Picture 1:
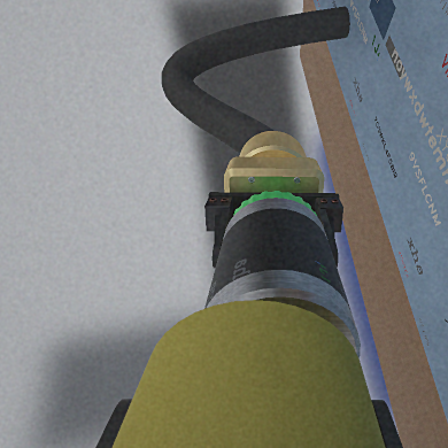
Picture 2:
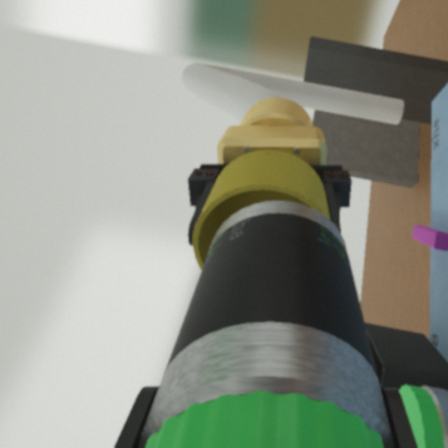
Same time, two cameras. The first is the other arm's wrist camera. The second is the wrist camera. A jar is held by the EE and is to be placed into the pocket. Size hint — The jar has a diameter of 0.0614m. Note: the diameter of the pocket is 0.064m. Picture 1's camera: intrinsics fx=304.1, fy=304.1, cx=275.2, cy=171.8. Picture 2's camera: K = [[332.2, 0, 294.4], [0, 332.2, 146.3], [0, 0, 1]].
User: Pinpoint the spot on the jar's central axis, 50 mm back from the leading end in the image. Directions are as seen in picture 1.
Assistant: [275, 271]

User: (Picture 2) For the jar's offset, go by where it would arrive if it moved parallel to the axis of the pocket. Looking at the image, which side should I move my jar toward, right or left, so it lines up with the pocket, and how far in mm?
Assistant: Left, 7.5 mm

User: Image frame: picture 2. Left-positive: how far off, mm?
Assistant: -7.5 mm

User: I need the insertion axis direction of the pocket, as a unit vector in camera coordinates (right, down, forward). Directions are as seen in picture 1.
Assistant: [0.01, 0.33, -0.94]

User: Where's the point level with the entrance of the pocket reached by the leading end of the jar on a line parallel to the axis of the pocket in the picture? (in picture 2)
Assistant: [279, 242]

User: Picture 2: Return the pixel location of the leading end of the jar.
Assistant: [279, 258]

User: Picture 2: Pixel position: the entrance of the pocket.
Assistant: [264, 248]

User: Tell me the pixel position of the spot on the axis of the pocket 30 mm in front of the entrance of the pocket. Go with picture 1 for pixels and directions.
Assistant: [259, 313]

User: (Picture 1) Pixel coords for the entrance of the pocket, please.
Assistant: [255, 384]

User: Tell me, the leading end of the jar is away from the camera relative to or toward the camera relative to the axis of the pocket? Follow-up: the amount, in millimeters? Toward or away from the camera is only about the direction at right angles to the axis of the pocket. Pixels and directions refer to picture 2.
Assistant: toward, 4.0 mm

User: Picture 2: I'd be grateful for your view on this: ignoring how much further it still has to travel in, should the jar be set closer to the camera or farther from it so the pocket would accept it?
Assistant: farther

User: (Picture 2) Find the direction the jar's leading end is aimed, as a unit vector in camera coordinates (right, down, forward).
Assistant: [-0.01, -0.35, 0.94]

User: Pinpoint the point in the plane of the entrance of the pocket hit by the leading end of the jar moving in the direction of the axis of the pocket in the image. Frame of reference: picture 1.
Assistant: [278, 392]

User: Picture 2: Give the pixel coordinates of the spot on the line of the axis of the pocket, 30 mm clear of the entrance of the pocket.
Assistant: [258, 295]

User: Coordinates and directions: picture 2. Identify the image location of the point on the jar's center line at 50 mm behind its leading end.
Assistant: [273, 364]

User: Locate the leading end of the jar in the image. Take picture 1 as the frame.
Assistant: [278, 359]

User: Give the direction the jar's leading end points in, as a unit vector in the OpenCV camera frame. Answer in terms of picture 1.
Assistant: [0.02, 0.34, -0.94]

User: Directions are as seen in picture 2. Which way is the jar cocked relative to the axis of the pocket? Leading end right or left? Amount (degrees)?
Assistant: 0°

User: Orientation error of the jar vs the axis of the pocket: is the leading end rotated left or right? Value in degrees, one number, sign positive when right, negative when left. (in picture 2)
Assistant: 0

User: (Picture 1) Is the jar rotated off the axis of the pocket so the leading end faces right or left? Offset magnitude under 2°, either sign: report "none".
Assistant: none

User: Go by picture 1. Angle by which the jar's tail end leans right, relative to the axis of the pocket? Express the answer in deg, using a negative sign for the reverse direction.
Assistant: 0
